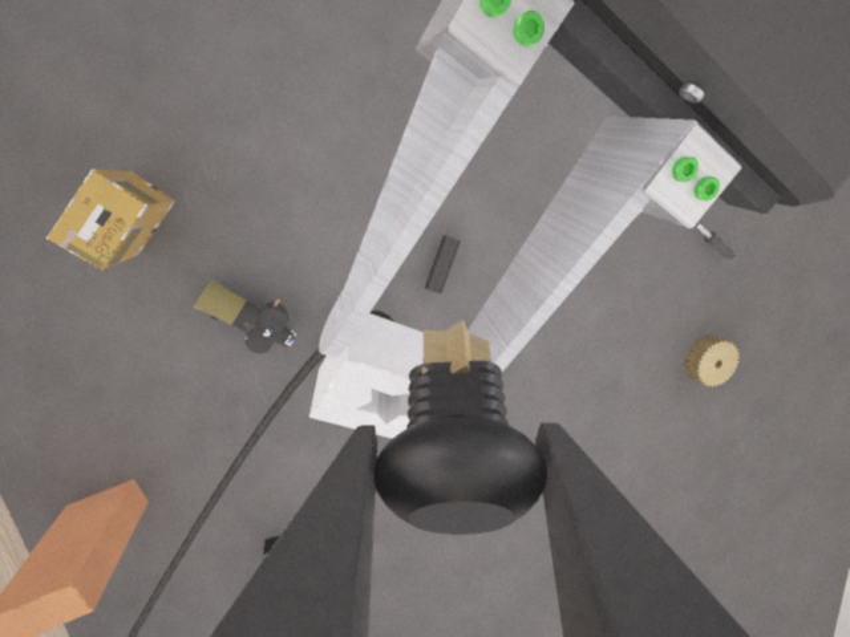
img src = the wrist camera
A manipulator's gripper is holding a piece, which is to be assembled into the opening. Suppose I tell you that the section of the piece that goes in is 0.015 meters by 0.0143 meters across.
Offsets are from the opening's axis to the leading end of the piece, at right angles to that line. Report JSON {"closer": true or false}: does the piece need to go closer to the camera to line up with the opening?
{"closer": false}

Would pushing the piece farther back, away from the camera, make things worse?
No

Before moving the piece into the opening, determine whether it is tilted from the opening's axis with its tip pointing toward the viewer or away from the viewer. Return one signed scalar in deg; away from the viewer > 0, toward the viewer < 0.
+1

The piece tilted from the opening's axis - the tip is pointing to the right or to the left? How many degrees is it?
0°
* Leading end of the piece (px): (453, 341)
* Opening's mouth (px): (390, 406)
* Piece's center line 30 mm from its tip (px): (458, 468)
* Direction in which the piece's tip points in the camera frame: [0.01, -0.72, 0.69]
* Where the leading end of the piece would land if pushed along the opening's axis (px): (453, 339)
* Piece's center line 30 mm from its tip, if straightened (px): (459, 469)
